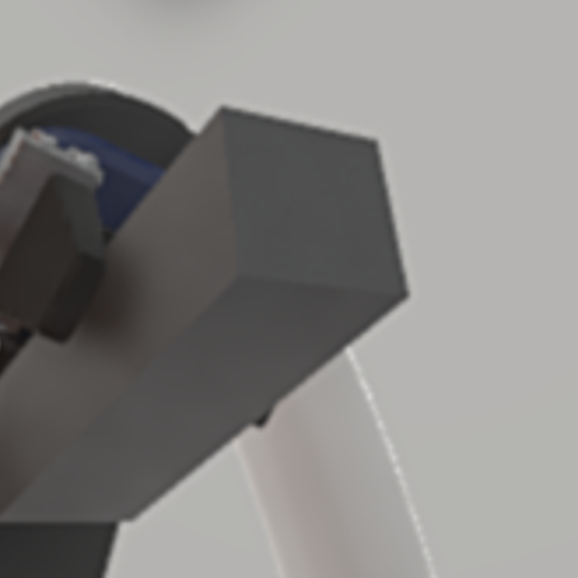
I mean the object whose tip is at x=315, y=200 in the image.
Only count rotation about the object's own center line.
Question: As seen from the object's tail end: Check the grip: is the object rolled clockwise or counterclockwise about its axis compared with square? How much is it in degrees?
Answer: Clockwise, 18.4 degrees

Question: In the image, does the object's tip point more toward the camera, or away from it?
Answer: Toward
